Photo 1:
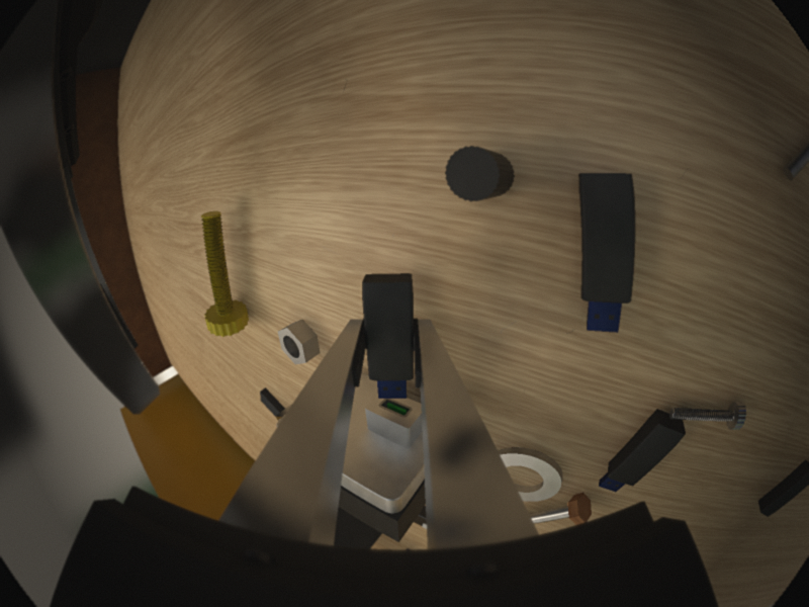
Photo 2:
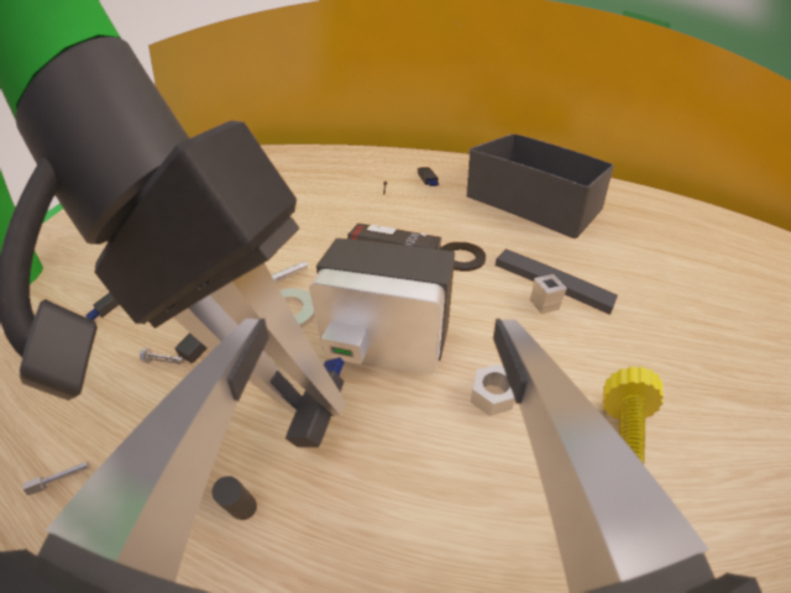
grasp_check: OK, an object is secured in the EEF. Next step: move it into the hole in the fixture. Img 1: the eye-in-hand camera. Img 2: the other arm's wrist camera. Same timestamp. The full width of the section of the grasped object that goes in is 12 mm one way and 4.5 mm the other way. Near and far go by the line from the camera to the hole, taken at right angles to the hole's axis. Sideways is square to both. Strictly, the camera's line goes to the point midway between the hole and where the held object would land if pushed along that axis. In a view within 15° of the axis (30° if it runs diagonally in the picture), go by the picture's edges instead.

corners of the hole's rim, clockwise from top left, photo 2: (330, 346), (351, 350), (352, 356), (332, 352)
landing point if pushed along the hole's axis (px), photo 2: (340, 349)

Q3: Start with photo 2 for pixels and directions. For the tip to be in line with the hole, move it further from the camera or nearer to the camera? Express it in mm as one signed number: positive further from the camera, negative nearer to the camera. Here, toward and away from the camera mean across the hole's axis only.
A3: 1.8

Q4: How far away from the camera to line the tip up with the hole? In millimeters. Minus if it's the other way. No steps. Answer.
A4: 1.8
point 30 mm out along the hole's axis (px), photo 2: (321, 392)
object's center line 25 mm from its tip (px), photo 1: (390, 346)
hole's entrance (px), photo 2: (341, 351)
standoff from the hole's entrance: 9.2 mm

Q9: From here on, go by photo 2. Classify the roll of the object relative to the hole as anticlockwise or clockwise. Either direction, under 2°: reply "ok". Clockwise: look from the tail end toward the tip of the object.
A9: anticlockwise

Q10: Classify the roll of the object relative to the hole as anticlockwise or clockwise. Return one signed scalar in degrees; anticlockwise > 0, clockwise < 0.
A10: 31.3
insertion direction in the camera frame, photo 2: [0.25, -0.63, 0.74]
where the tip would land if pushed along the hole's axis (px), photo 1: (393, 410)
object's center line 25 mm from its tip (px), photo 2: (319, 397)
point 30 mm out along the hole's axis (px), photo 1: (393, 354)
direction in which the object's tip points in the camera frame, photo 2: [0.22, -0.67, 0.71]
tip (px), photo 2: (334, 360)
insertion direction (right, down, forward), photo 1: [0.01, 0.90, 0.44]

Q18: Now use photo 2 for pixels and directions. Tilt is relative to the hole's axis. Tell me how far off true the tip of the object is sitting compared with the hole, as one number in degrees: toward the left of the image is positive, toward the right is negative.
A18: 2.8°

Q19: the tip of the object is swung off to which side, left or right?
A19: left

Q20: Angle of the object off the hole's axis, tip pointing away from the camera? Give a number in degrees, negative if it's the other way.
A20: -1.4
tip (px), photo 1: (392, 395)
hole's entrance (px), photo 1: (395, 407)
